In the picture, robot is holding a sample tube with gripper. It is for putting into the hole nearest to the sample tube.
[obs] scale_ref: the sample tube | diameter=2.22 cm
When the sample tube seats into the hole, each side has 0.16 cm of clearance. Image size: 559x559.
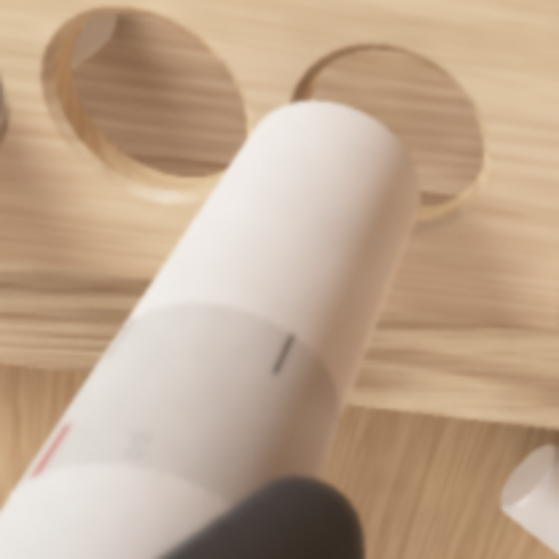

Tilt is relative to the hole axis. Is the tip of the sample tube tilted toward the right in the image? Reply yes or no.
no
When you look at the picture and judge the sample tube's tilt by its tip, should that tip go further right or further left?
The tip should go further right.
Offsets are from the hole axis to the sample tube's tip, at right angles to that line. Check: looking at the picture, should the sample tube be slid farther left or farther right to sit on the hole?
Farther right
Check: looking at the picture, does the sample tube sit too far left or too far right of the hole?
Too far left
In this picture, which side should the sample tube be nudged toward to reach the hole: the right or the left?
It should be nudged toward the right.
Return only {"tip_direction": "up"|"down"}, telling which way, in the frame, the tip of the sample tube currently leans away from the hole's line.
{"tip_direction": "up"}
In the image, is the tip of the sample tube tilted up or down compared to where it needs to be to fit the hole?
up
